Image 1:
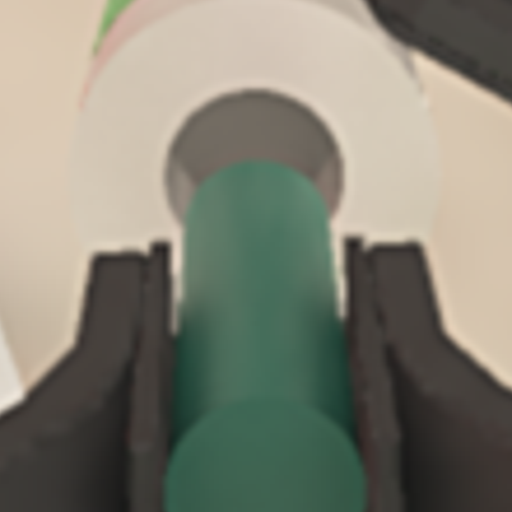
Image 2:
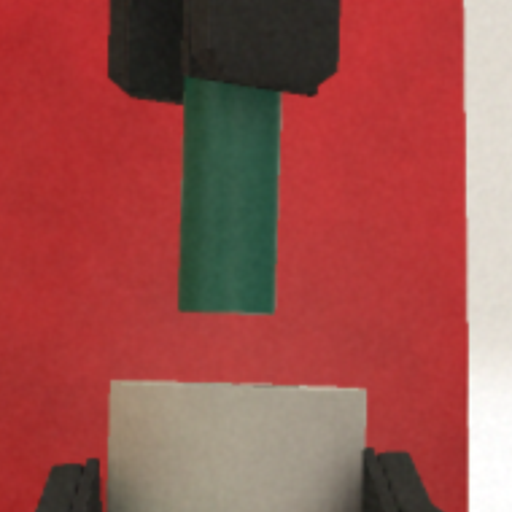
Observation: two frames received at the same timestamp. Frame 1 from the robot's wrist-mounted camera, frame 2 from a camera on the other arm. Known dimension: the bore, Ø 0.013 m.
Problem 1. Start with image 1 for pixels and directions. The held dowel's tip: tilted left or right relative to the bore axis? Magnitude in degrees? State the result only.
0°

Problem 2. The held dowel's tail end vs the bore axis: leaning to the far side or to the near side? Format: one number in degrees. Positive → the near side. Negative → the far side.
0

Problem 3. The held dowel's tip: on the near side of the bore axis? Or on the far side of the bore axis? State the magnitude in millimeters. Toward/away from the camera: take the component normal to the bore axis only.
1.9 mm to the far side

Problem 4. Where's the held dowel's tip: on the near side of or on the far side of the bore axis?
Far side
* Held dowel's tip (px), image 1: (256, 231)
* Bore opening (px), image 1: (254, 177)
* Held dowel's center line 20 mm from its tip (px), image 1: (259, 324)
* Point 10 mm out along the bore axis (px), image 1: (255, 215)
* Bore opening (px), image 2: (238, 385)
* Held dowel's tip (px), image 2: (226, 312)
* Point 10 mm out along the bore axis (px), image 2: (241, 289)
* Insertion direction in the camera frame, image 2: [-0.03, 1.00, -0.01]
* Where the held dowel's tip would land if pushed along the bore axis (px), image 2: (224, 385)
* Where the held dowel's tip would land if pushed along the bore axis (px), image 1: (256, 202)
